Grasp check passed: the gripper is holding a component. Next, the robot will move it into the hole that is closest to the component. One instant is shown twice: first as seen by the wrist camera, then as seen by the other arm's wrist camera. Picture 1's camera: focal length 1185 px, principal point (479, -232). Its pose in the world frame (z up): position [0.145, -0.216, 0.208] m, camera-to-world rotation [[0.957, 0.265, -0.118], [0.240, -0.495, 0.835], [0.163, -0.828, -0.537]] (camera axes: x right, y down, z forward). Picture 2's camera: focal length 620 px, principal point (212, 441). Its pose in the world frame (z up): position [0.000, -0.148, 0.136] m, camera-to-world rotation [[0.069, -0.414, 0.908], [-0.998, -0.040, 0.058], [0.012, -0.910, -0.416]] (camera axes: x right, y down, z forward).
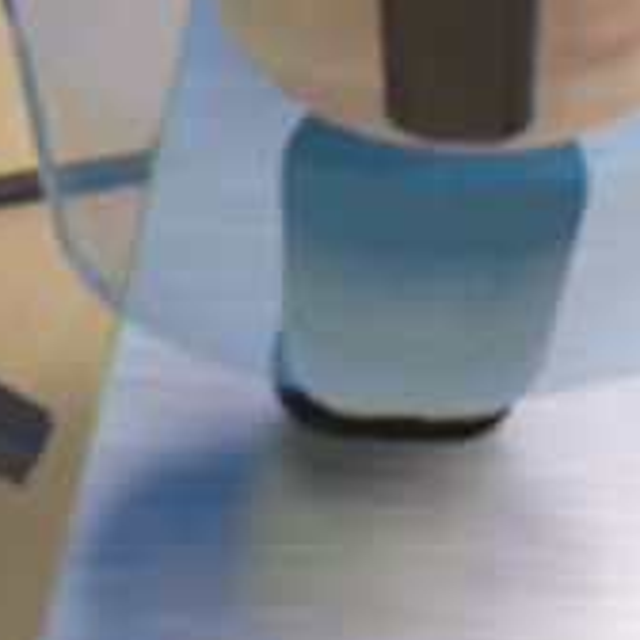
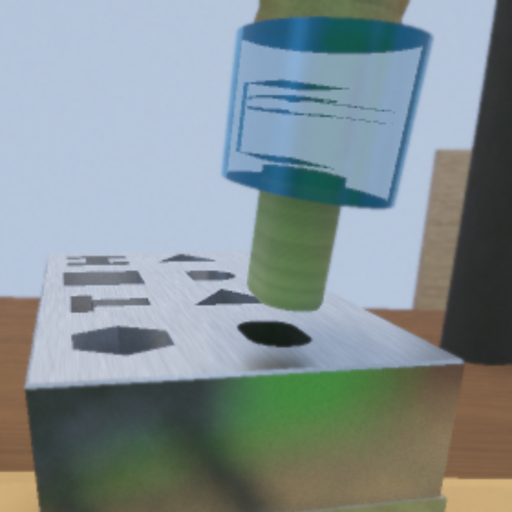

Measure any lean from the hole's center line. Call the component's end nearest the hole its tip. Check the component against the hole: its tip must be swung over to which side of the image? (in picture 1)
Left
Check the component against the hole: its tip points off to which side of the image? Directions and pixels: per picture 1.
Right
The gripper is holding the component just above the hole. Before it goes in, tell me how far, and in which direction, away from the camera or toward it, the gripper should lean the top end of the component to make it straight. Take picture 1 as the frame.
6 degrees, away from the camera
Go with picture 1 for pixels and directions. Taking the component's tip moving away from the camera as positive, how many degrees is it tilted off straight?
6°
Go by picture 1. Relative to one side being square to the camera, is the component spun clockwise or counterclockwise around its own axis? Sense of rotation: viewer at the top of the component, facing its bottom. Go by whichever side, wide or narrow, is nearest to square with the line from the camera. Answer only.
Counterclockwise
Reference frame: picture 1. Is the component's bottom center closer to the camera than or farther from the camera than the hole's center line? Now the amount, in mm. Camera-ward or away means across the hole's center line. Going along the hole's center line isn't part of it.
Closer, 2 mm
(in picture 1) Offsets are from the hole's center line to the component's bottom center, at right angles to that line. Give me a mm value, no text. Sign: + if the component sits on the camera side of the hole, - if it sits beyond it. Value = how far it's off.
2
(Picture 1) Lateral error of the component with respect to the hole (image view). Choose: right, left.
Right
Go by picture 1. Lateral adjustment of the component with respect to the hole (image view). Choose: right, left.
Left
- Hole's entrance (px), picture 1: (396, 363)
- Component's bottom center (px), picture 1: (415, 337)
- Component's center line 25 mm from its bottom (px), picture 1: (435, 177)
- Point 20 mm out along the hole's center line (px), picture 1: (425, 233)
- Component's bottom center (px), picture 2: (282, 297)
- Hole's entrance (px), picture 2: (273, 332)
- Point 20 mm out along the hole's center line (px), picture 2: (278, 241)
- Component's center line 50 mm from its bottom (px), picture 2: (325, 33)
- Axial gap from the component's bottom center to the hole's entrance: 8 mm
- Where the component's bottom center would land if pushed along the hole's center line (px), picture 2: (280, 331)
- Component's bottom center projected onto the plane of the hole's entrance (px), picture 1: (404, 385)
